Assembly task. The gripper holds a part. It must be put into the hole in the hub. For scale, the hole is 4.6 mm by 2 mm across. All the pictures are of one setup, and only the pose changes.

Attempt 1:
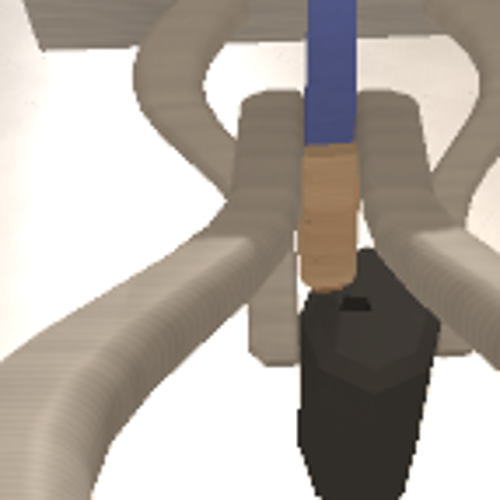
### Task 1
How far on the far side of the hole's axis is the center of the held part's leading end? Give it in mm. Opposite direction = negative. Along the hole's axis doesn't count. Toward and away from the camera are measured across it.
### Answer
2
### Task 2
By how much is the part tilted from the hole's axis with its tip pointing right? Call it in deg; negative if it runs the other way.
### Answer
0.9
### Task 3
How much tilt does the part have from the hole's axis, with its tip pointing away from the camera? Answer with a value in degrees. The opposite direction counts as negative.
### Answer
-0.1
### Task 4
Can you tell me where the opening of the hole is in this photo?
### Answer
(355, 303)
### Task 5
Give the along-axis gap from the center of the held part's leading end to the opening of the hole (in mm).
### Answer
1 mm

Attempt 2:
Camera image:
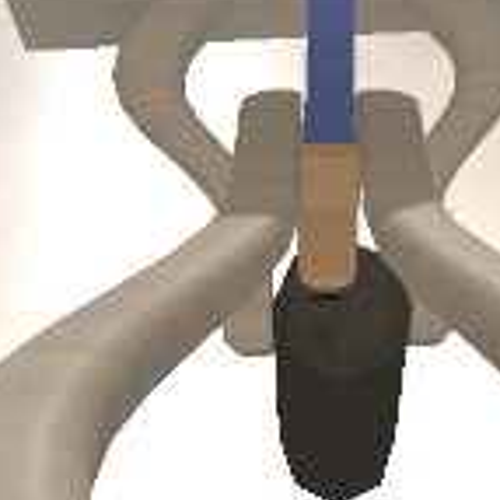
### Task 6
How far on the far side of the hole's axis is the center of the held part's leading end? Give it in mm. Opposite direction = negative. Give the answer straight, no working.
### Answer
0
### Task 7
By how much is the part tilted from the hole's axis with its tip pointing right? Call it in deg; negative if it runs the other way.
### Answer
0.0
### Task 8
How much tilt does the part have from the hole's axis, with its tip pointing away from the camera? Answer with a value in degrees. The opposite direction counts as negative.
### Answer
0.0
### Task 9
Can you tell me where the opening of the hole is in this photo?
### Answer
(326, 293)
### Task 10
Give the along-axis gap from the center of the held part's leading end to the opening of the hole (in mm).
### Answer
2 mm

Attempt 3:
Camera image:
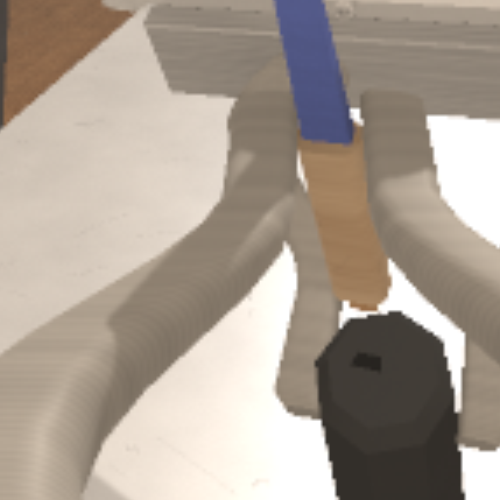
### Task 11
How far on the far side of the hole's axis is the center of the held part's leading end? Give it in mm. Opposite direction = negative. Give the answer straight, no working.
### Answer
2
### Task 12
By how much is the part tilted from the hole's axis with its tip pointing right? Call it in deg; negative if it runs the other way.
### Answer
2.4
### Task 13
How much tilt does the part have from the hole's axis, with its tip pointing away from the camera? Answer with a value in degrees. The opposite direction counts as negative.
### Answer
2.0
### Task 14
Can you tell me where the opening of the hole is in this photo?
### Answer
(367, 361)
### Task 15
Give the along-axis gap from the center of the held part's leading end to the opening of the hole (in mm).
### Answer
9 mm

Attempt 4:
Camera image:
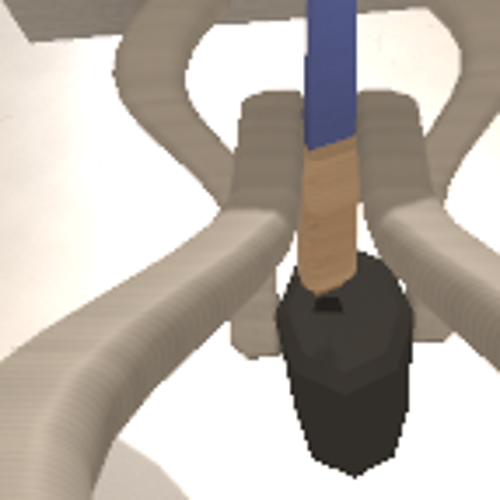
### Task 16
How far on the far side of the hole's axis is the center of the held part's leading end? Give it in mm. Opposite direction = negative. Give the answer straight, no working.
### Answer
1
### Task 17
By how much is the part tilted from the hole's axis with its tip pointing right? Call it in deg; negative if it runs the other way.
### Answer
-3.8
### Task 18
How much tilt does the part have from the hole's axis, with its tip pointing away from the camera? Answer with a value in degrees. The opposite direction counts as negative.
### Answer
-6.5
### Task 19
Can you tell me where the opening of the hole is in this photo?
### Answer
(327, 305)
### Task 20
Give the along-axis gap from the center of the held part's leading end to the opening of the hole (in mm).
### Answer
4 mm

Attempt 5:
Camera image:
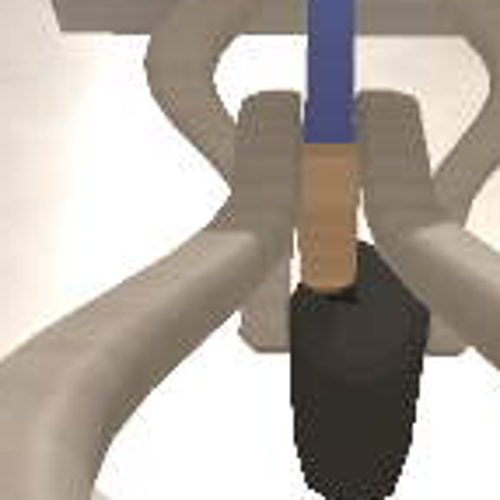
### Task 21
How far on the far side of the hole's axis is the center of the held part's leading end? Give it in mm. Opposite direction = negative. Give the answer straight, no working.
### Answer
1
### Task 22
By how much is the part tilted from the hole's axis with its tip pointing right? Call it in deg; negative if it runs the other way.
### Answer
0.0
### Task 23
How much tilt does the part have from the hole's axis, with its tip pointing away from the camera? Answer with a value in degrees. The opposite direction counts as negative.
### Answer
0.0
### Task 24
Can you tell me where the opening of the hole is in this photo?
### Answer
(343, 295)
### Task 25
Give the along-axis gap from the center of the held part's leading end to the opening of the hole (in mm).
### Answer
0 mm

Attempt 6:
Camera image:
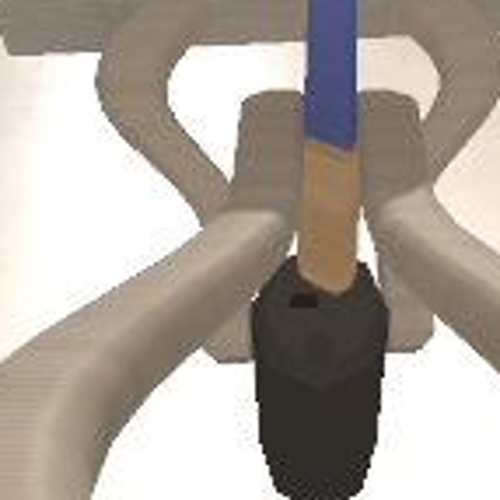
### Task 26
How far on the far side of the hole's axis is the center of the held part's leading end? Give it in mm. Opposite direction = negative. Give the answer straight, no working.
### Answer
1
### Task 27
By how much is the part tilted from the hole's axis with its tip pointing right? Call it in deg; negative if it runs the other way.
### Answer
0.0
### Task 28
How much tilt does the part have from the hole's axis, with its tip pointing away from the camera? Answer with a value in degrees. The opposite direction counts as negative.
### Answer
0.0
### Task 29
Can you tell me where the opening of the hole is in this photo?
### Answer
(303, 301)
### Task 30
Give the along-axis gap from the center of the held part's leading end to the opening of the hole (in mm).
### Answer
3 mm

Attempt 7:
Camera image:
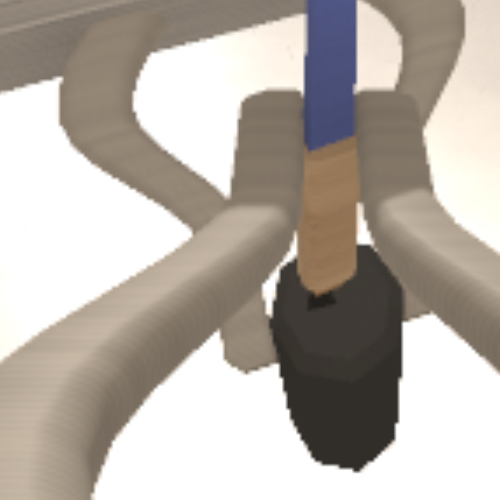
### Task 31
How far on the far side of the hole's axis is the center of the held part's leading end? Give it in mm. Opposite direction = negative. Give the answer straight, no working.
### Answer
0
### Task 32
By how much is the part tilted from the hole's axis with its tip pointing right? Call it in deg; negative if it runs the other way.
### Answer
-3.6
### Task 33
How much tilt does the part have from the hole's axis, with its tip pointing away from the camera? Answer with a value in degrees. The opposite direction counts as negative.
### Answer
-5.7
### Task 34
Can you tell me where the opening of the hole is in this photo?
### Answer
(320, 300)
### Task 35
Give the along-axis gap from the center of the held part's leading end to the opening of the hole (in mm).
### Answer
4 mm

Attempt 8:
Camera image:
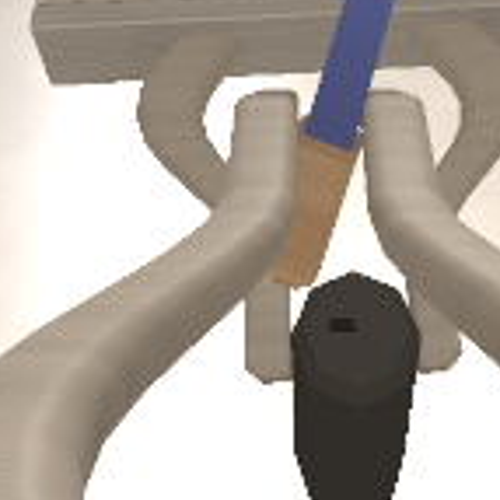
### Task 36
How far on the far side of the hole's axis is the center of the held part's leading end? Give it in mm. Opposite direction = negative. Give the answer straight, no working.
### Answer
-2
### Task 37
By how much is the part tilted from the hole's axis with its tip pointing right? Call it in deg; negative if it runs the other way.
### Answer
-9.5
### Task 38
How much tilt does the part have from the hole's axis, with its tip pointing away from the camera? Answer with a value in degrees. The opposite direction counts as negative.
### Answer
0.6
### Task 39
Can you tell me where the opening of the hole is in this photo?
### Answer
(341, 325)
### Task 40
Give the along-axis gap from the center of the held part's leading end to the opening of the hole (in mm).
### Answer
16 mm
